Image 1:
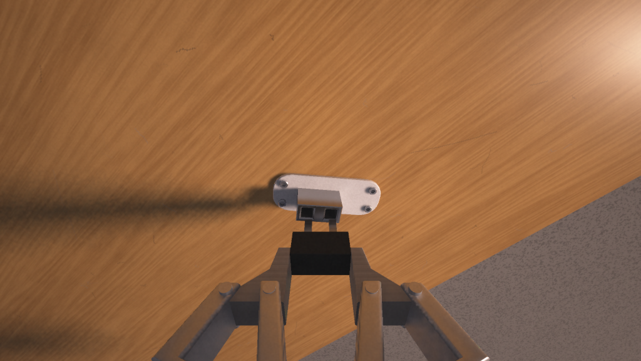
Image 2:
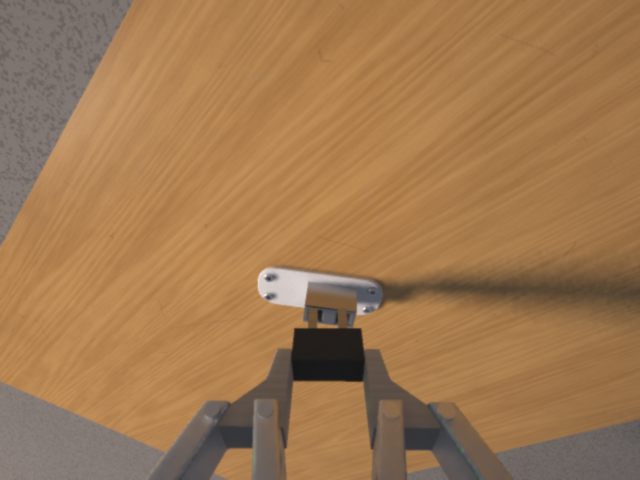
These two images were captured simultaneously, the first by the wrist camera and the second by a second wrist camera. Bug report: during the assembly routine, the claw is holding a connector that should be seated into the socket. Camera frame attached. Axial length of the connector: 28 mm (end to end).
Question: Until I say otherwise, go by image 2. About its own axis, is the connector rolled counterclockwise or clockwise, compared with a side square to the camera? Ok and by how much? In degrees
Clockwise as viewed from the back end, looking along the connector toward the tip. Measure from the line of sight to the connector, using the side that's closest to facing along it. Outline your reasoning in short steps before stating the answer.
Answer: Across its tip, its midline runs from (309, 311) to (346, 311)
Square to the camera, that would run from (309, 311) to (346, 311)
So it's rolled about 0°
Final answer: 0°
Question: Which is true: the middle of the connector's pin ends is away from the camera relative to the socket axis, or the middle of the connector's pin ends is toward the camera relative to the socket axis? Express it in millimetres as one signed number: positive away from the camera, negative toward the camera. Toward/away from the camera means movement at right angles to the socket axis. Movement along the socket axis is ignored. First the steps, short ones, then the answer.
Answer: Image 2: tip at (327, 311), socket at (329, 317)
Image 1: tip at (320, 222), socket at (319, 214)
Let g be the gap along the axis, d the offset away from image 2's camera, and s the offset to the right in image 2
s ≈ -0.9 mm
In image 2 it looks -2.5 mm out along the axis: 0.75 g + 0.66 d = -2.5
In image 1 it looks 4.0 mm out along the axis: 0.62 g - 0.78 d - 0.09 s = 4.0
Solving: g = 0.6 mm, d = -4.5 mm
Final answer: -4.5
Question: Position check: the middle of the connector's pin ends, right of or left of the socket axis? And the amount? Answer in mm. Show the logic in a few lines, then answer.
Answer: Tip at (327, 311), socket at (329, 317)
Gap along the axis ≈ 0.6 mm
Pushed straight in, it lands at (327, 309)
Its miss has a component of 2.0 px left
Scale that way ≈ 2.34 px/mm
Offset = 2.0 / 2.34 = 0.9 mm
Final answer: 0.9 mm left
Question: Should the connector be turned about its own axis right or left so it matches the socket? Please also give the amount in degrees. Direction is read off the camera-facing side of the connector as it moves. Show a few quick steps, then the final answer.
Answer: Across its tip, its midline runs from (309, 311) to (346, 311)
Matched to the socket, that would run from (309, 309) to (345, 312)
So it's rolled about 7° left
Final answer: 7° right
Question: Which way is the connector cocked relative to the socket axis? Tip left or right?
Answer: left
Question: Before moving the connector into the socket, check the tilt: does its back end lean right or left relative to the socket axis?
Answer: right
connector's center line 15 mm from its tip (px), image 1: (320, 243)
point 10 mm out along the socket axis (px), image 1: (320, 227)
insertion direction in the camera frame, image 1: [-0.06, -0.52, 0.85]
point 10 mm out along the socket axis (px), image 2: (328, 336)
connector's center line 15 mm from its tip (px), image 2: (327, 340)
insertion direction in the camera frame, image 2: [0.08, -0.56, 0.82]
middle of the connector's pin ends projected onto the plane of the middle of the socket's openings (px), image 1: (320, 221)
